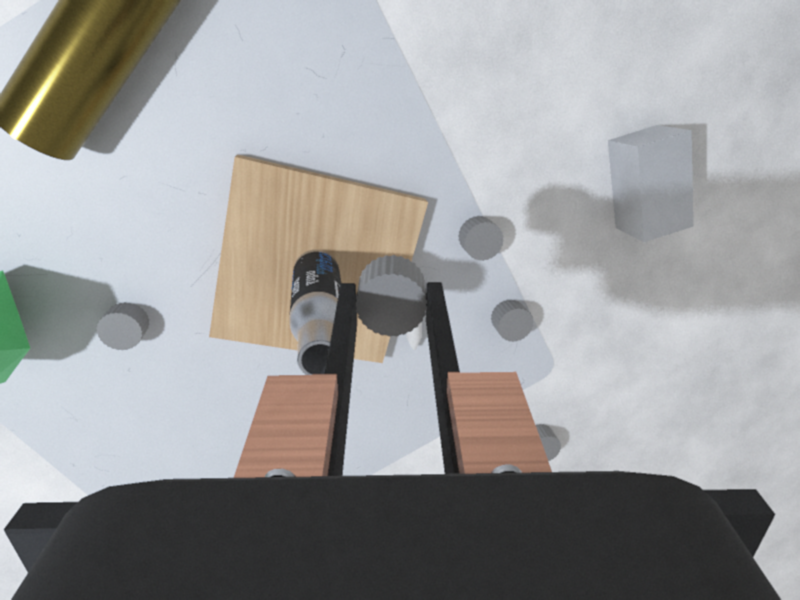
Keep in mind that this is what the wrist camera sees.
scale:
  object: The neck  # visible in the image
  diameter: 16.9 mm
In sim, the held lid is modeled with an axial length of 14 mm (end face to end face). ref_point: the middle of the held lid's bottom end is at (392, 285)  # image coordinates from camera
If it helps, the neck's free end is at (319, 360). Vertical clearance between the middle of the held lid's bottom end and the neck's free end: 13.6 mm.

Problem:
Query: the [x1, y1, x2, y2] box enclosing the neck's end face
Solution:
[297, 340, 341, 379]

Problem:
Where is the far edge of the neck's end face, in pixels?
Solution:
(323, 378)

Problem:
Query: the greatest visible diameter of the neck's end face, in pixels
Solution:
45 px

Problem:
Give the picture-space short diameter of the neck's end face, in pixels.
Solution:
38 px

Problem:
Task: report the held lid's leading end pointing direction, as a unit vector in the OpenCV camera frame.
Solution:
[0.00, -0.48, 0.88]

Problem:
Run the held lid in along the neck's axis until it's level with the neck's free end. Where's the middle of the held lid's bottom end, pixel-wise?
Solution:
(386, 271)

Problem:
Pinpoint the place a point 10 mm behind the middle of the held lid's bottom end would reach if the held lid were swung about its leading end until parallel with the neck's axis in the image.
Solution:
(396, 297)

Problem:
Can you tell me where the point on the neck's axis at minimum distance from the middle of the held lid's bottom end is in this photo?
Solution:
(320, 379)

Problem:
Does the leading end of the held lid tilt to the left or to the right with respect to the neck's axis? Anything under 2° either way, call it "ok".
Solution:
Right

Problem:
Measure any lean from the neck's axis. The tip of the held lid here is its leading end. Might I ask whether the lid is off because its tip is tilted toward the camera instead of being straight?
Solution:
Yes

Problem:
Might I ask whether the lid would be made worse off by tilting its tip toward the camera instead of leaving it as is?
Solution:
Yes

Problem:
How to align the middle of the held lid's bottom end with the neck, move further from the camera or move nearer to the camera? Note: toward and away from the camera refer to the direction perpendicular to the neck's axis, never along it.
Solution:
Further

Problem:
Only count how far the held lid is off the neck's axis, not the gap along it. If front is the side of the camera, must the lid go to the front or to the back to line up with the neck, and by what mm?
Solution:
To the back, 30.9 mm.

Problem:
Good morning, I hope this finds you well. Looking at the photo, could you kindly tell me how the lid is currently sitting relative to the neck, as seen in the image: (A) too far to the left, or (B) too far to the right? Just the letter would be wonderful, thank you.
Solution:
B
